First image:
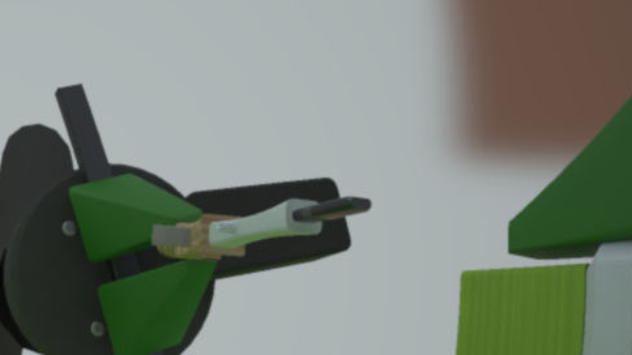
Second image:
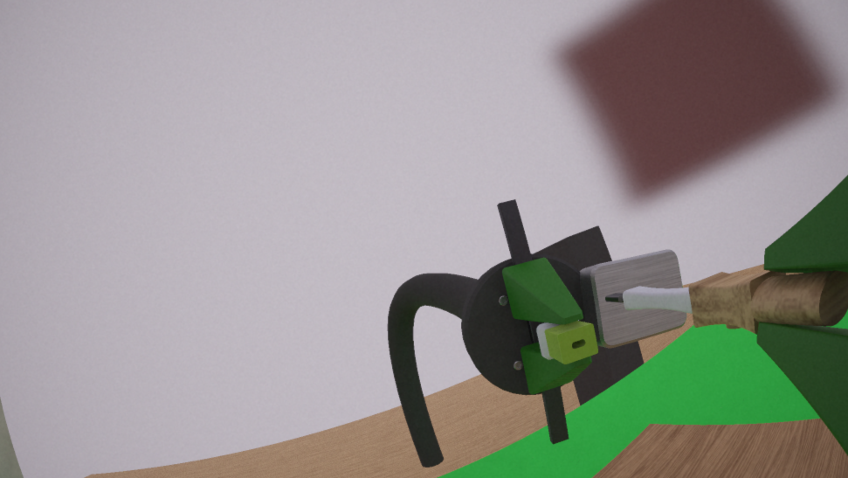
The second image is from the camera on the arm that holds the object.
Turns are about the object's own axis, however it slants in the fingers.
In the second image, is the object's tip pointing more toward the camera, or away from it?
away
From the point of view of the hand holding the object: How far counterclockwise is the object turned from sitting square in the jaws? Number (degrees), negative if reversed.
+18
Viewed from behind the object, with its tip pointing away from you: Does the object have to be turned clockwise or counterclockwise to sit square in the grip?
clockwise
